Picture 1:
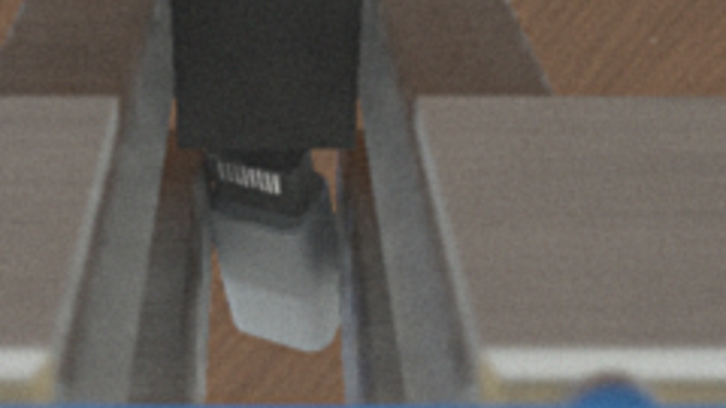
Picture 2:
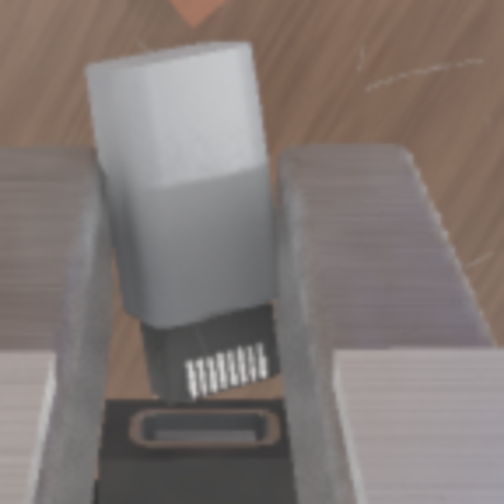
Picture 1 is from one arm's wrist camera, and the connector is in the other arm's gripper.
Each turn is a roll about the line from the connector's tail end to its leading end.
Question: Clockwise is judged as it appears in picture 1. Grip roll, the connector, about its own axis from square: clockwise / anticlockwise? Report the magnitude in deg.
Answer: Clockwise, 25°
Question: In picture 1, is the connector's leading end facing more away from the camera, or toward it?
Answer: Toward
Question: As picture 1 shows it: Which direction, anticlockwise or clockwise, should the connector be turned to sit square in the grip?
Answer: Anticlockwise
